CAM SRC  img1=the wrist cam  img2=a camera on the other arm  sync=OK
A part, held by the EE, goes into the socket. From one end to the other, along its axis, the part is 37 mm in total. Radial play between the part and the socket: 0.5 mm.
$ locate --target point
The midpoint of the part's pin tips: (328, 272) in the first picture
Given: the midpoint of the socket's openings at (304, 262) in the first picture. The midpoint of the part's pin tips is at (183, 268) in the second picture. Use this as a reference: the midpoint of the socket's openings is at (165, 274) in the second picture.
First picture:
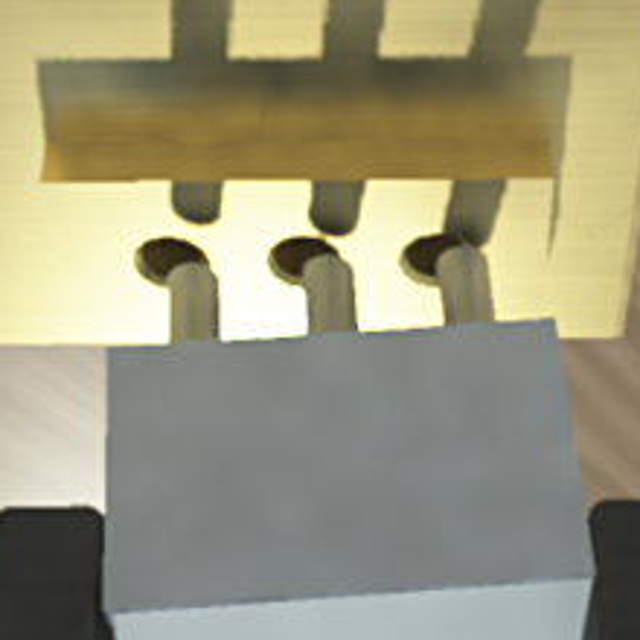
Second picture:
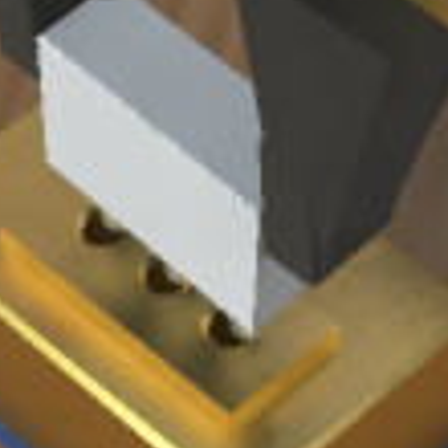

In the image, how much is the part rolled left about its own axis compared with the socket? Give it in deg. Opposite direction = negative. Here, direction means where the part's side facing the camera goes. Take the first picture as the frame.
0

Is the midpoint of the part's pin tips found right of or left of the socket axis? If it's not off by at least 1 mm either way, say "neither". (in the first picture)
right

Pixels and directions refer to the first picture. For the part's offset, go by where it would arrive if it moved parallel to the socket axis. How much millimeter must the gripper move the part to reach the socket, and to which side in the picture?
2 mm to the left

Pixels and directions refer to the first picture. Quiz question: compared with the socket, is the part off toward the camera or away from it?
Toward it

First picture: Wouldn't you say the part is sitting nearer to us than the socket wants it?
Yes

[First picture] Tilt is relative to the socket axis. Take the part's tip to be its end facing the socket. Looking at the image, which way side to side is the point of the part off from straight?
Left

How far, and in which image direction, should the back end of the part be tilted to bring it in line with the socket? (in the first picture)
4° to the left
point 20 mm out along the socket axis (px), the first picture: (299, 440)
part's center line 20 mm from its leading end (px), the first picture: (342, 457)
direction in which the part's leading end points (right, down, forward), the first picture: [-0.09, -0.88, 0.47]
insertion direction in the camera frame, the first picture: [-0.02, -0.86, 0.50]
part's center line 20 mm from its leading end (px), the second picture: (184, 177)
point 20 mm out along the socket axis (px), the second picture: (161, 175)
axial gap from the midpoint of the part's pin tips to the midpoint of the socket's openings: 2 mm
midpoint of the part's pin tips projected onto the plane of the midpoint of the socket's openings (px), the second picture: (183, 279)
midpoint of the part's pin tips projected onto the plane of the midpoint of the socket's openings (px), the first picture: (329, 253)

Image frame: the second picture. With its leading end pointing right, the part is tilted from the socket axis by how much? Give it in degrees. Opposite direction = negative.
-1

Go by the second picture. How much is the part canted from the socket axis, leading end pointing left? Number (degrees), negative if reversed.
1

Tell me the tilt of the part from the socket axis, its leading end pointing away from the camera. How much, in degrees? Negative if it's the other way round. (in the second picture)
4

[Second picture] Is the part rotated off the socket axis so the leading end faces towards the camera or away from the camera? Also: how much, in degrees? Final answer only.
4° away
